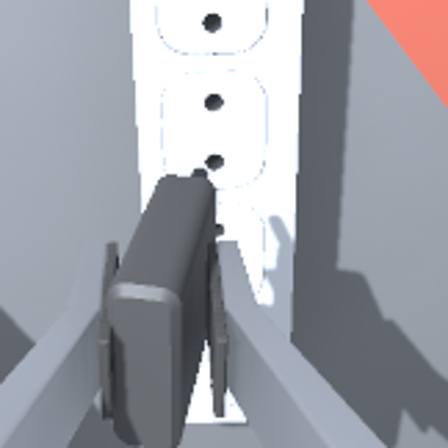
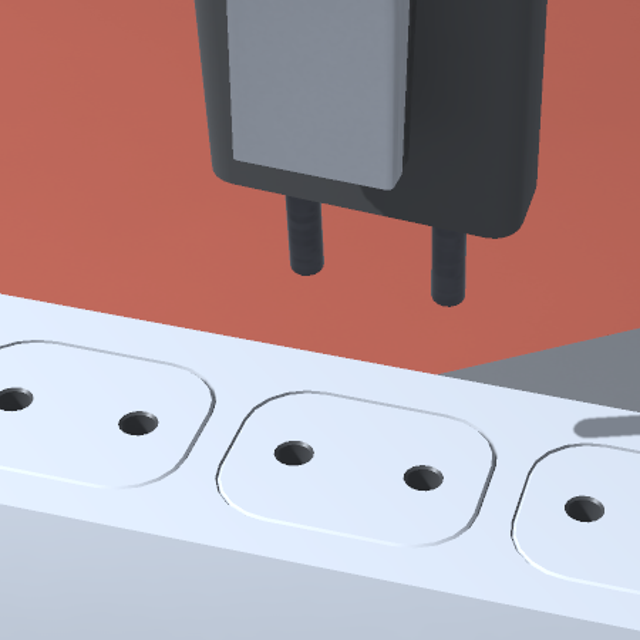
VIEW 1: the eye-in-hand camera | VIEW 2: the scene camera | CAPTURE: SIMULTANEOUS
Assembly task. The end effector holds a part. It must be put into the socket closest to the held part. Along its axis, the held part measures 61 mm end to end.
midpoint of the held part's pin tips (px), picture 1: [200, 207]
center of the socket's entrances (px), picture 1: [214, 133]
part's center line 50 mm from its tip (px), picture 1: [156, 338]
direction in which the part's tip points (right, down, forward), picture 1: [0.20, -0.44, 0.87]
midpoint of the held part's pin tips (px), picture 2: [377, 281]
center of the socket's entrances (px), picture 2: [358, 465]
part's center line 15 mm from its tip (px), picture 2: [375, 198]
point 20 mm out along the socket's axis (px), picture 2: [362, 351]
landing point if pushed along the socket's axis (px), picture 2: [369, 495]
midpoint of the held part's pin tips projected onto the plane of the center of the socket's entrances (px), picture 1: [194, 144]
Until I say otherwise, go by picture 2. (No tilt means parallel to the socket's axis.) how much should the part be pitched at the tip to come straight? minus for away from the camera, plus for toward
+13°
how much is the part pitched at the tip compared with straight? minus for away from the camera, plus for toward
-13°
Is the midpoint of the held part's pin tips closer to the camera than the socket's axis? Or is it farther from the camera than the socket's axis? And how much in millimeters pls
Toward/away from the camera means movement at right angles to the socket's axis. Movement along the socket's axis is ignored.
closer, 6.4 mm
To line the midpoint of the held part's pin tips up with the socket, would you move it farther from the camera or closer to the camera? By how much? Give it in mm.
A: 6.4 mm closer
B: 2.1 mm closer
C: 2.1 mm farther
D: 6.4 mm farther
D
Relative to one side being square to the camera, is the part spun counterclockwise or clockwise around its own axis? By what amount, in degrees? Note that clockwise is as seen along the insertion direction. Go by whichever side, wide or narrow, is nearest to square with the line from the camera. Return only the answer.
clockwise, 19°
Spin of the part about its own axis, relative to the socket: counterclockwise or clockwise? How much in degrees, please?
clockwise, 2°
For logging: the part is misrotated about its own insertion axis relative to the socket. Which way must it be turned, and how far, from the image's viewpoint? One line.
counterclockwise 2 degrees
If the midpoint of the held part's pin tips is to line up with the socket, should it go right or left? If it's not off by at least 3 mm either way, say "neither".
neither
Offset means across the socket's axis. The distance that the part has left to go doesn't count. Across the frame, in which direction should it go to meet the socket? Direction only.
left
